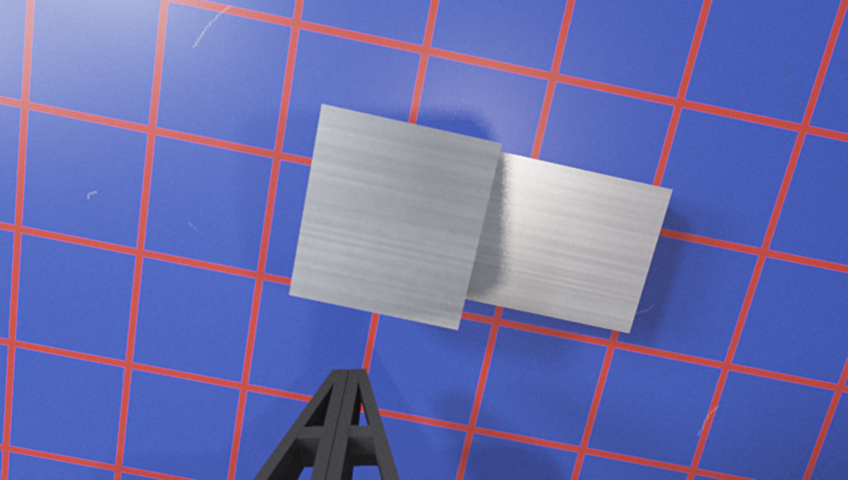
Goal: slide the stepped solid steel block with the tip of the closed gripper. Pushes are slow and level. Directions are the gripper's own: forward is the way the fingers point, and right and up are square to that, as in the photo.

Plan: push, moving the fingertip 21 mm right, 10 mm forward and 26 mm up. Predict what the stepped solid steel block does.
It slides along with almost no turn.

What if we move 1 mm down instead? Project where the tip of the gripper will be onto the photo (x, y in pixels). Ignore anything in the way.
(351, 383)
